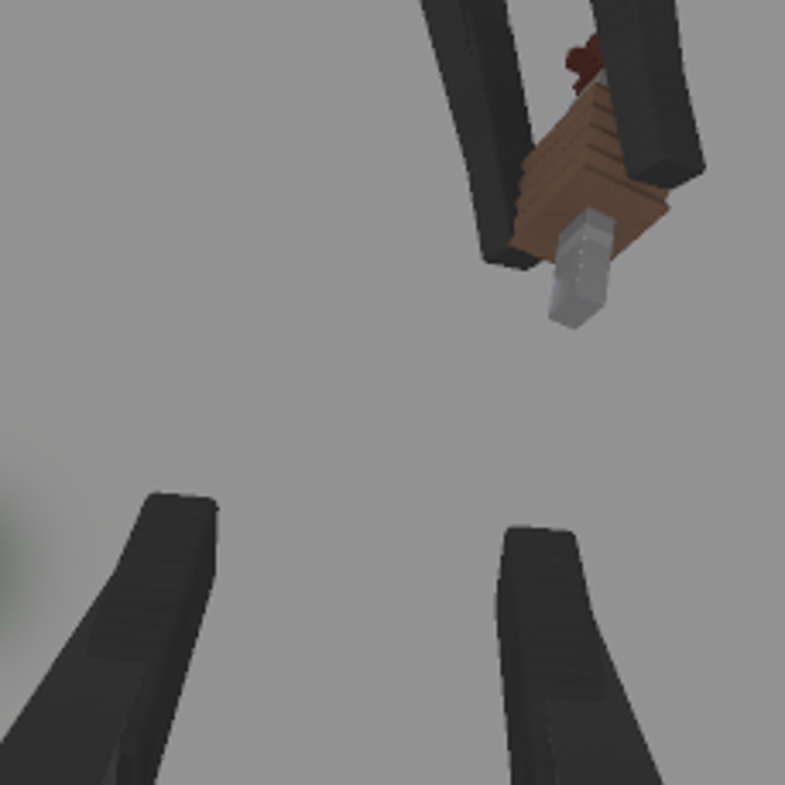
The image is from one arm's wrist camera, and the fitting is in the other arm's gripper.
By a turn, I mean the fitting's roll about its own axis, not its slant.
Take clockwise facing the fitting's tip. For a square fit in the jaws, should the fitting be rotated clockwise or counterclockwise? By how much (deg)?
clockwise, 14°
